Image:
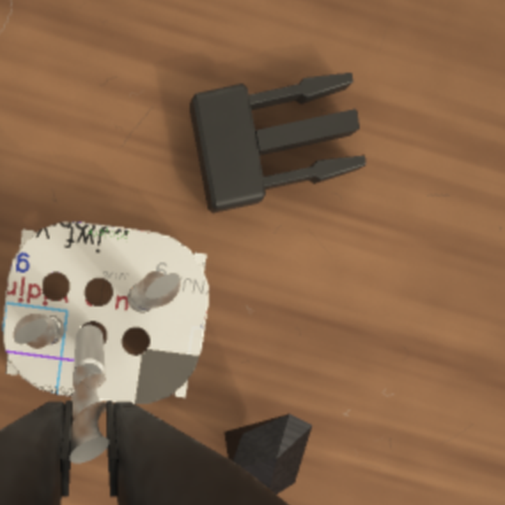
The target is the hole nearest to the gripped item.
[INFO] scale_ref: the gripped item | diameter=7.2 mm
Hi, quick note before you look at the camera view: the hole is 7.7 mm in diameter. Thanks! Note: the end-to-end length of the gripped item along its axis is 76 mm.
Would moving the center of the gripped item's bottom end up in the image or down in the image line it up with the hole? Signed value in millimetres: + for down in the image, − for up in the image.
-0.6
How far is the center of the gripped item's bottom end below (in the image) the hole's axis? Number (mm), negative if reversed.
0.6
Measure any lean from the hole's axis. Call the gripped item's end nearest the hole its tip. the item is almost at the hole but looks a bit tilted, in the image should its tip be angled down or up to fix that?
its tip should be angled down.
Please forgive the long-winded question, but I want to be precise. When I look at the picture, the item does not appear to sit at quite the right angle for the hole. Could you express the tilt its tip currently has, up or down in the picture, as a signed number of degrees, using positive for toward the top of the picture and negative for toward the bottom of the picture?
+13°
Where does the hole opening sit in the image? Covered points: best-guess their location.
x=93, y=335
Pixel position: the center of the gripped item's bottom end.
x=89, y=338
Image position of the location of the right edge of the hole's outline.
x=107, y=335
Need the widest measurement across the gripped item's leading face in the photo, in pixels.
22 px
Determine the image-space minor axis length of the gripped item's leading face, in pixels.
21 px
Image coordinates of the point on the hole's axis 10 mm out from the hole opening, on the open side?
x=92, y=336
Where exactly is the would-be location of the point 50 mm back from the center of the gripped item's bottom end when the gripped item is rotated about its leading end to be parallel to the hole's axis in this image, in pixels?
x=87, y=342
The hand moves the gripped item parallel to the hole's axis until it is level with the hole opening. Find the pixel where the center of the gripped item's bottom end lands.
x=89, y=337
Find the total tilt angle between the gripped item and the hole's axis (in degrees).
13°
